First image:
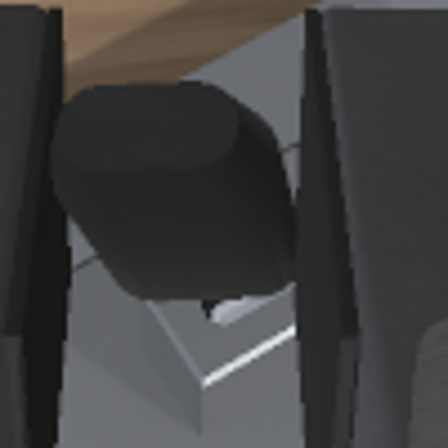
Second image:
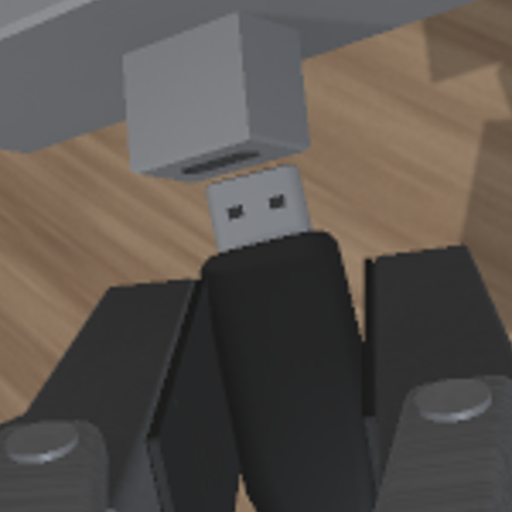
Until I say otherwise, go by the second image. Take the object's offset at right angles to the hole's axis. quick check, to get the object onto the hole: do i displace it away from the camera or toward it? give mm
away from the camera, 1.0 mm
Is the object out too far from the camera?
No
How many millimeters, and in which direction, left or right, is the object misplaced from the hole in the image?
2.6 mm, right
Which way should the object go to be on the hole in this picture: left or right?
left
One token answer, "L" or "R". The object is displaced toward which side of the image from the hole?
R
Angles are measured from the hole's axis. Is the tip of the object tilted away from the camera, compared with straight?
Yes
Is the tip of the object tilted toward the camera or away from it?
away
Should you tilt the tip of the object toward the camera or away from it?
toward
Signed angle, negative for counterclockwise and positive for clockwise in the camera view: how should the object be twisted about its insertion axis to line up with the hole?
-32°
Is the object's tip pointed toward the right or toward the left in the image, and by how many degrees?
Toward the left, 6°
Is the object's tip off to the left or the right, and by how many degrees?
The left, 6°
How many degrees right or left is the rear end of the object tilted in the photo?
6° right.
